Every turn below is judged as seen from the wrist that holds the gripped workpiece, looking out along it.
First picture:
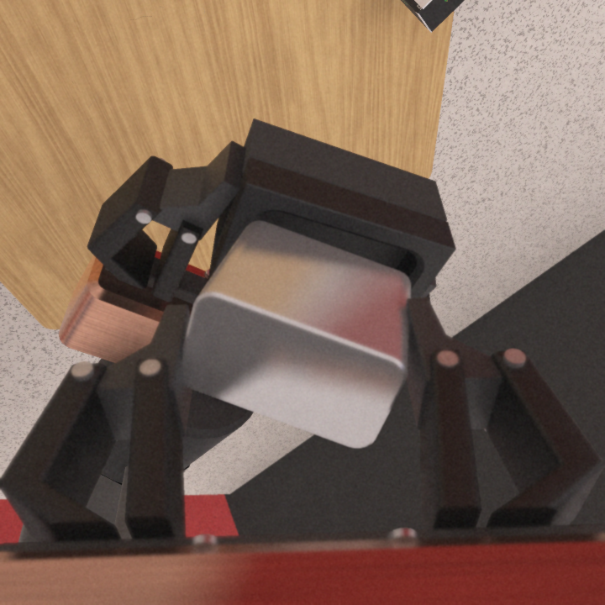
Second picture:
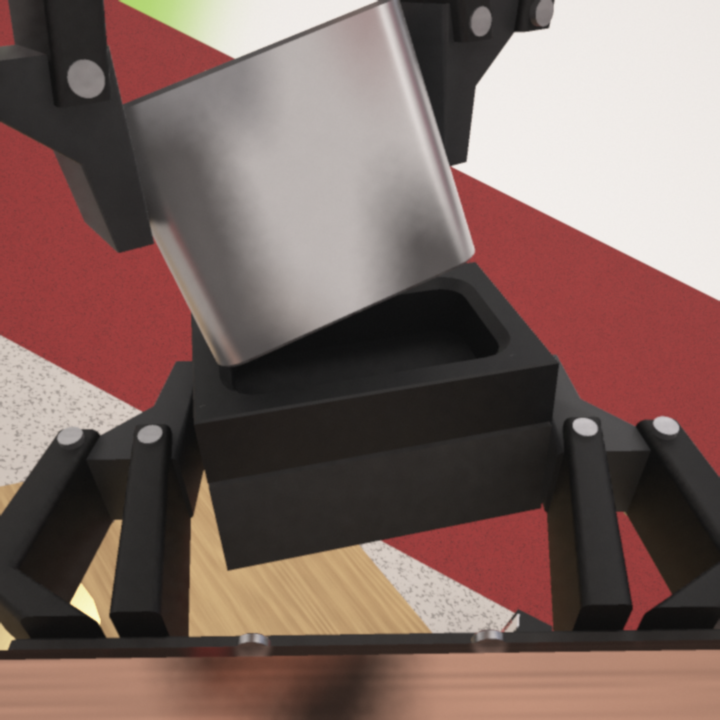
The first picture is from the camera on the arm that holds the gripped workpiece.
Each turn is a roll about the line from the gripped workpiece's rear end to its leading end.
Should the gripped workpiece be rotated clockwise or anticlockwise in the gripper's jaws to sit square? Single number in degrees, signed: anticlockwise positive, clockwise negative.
+19
